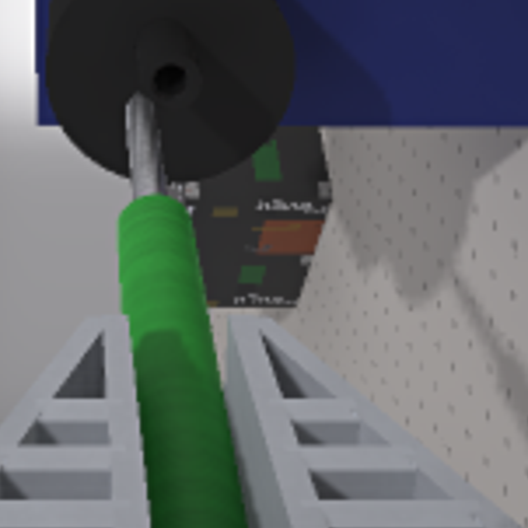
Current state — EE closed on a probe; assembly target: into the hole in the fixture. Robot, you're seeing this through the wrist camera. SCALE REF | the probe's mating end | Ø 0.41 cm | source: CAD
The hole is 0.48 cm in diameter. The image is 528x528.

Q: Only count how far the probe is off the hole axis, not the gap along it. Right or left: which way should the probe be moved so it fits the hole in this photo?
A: right

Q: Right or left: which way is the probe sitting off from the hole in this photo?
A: left

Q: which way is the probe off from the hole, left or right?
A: left
